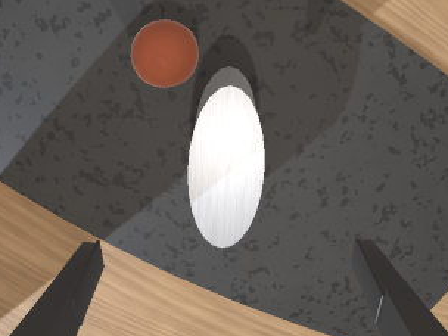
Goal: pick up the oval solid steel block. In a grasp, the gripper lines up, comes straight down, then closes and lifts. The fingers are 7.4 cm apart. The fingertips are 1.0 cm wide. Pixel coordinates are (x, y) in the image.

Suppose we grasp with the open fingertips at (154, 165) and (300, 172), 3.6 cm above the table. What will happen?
It's held firmly, and lifts cleanly.
